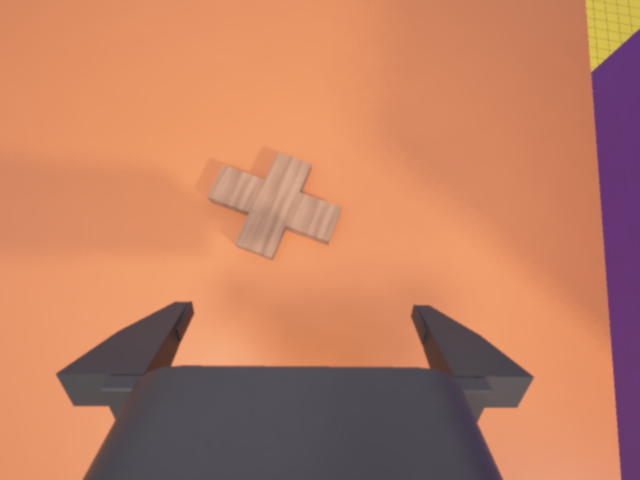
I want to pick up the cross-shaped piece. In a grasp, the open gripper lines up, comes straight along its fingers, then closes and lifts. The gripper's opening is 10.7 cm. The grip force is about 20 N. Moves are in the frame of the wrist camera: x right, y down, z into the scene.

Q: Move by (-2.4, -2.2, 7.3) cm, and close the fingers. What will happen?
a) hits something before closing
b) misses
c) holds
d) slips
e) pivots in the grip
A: d
